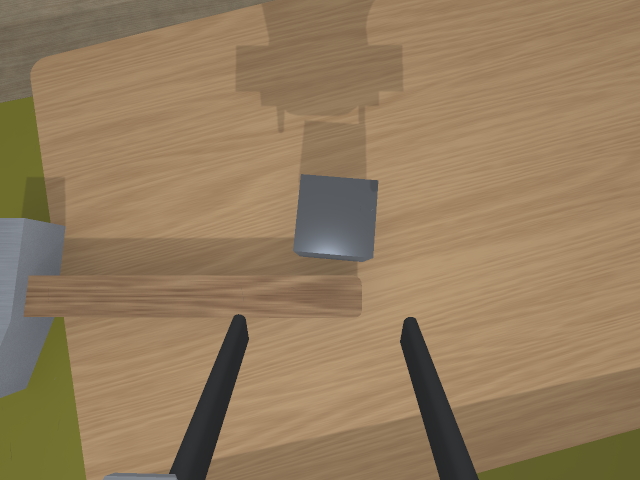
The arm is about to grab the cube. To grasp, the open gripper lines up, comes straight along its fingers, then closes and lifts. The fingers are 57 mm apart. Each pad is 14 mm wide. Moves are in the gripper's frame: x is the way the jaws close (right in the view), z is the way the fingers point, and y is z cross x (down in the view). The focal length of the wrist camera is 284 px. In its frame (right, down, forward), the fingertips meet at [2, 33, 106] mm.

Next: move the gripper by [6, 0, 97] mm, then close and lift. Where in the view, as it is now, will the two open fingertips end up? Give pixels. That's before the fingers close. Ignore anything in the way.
[292, 221] and [376, 222]

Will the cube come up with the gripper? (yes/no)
yes

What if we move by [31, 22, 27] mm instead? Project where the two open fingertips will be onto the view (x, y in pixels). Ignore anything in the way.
[329, 320] and [446, 322]

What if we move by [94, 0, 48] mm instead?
[452, 261] and [563, 262]

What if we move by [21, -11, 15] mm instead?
[305, 280] and [449, 282]

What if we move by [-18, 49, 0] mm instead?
[221, 405] and [347, 408]

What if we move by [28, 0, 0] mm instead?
[322, 327] and [476, 330]

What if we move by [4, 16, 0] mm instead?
[262, 357] and [405, 359]

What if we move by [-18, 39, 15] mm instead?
[227, 363] and [344, 365]
